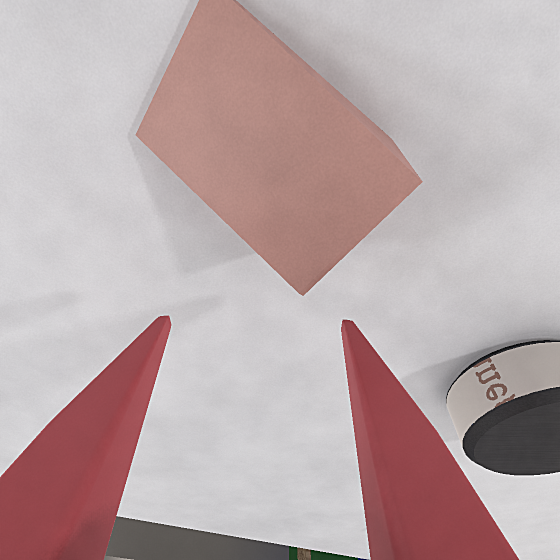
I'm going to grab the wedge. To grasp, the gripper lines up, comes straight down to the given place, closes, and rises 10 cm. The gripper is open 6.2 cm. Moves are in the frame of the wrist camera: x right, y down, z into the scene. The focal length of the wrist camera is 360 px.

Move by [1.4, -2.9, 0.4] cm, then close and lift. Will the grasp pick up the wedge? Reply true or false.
false

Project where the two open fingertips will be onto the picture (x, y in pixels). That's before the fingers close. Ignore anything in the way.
[211, 242] and [377, 246]
